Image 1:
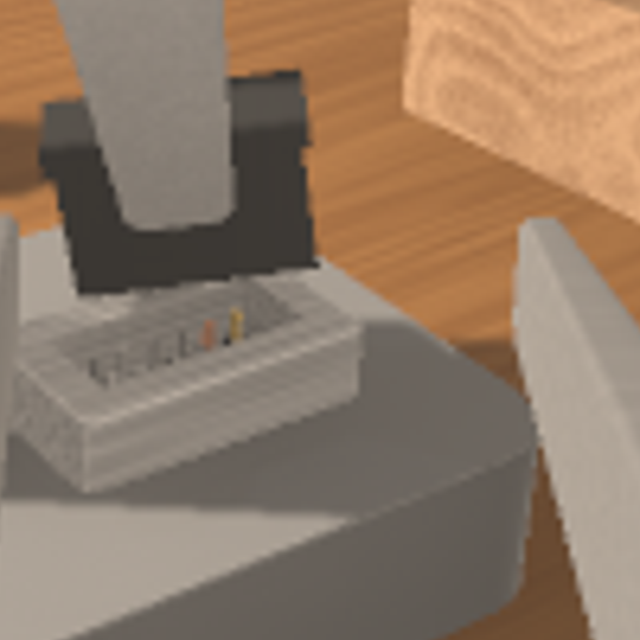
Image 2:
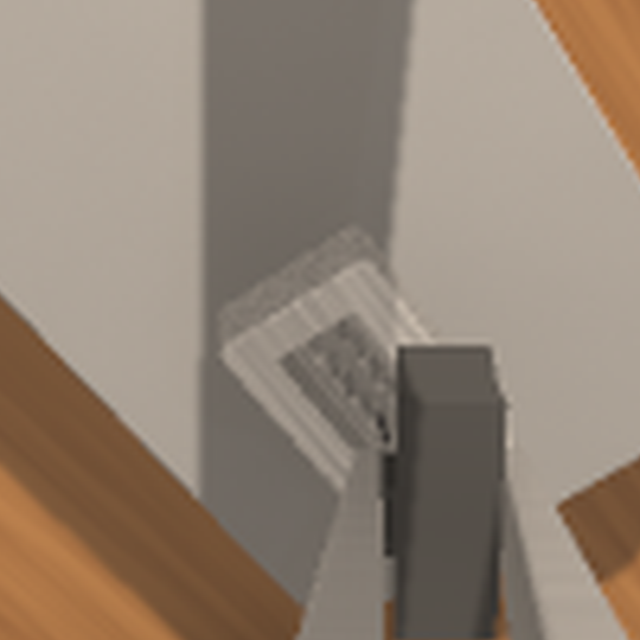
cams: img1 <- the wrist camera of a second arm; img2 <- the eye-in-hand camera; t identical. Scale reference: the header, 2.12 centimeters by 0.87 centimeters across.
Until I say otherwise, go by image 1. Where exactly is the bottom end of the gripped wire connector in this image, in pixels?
(196, 256)
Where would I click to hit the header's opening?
(177, 328)
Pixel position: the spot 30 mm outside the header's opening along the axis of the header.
(191, 8)
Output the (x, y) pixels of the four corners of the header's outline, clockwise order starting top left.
(46, 339), (246, 275), (305, 318), (102, 387)
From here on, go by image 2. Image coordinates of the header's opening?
(376, 412)
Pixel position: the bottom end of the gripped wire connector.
(440, 447)
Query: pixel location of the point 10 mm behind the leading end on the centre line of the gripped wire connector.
(445, 497)
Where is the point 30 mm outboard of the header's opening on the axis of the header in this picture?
(429, 627)
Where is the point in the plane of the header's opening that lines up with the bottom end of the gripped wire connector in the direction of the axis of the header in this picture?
(433, 422)
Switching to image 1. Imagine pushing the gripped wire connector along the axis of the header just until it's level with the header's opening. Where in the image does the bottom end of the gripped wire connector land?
(194, 296)
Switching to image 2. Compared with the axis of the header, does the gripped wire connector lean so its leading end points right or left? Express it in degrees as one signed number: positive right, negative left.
4.9
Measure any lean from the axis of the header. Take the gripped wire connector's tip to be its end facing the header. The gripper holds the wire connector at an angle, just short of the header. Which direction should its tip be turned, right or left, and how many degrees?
Left, 4.9 degrees
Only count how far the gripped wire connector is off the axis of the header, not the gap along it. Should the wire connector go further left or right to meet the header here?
left
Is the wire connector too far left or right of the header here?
right
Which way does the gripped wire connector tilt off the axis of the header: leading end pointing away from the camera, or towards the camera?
Away
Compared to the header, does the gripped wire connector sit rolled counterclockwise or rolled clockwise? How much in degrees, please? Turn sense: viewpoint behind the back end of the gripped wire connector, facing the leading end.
Clockwise, 33.7°
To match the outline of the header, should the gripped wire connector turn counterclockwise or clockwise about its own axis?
Counterclockwise
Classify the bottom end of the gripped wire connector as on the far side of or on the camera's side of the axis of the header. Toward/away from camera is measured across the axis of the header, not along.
Far side
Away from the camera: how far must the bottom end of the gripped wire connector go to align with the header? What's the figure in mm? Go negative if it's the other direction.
-3
